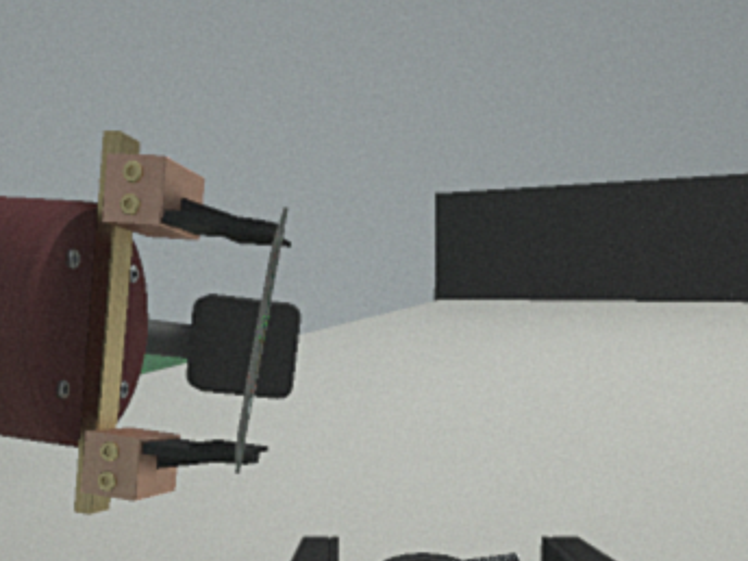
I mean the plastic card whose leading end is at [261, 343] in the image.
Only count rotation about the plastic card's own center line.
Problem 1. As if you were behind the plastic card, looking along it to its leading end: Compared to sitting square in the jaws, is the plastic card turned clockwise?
no

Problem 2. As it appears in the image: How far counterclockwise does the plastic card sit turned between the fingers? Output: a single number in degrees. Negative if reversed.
-4.2

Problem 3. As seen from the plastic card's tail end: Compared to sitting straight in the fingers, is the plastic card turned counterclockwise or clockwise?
counterclockwise

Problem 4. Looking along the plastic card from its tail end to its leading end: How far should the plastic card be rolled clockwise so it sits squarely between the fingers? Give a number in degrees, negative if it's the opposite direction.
+4.2
